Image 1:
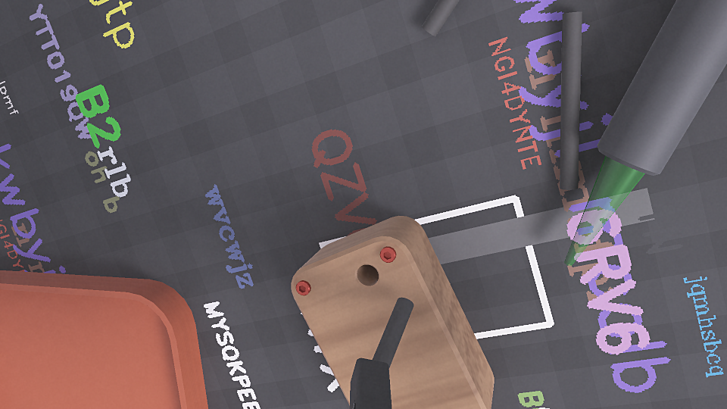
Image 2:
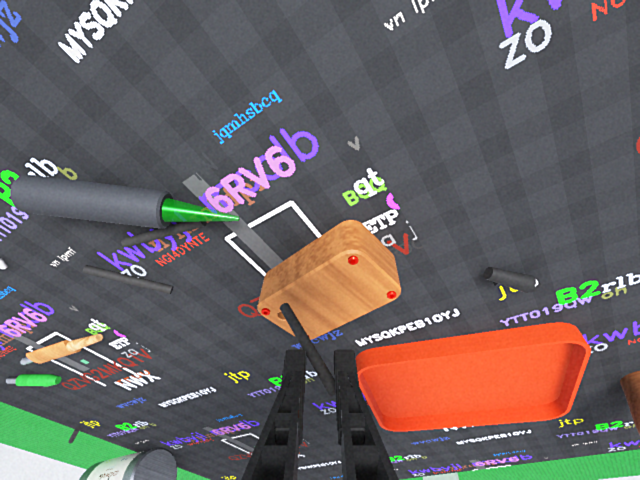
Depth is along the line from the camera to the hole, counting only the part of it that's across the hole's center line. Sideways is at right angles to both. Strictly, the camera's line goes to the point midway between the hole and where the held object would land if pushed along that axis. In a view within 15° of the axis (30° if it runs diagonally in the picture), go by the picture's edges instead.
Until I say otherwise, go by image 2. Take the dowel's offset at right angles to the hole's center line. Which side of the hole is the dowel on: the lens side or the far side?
the lens side
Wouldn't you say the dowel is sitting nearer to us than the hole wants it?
Yes
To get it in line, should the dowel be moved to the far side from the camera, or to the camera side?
To the far side from the camera, 13 mm.
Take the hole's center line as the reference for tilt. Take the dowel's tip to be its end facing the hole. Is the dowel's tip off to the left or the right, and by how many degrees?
The left, 31°
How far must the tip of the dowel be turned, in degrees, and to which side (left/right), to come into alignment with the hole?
31 degrees, right
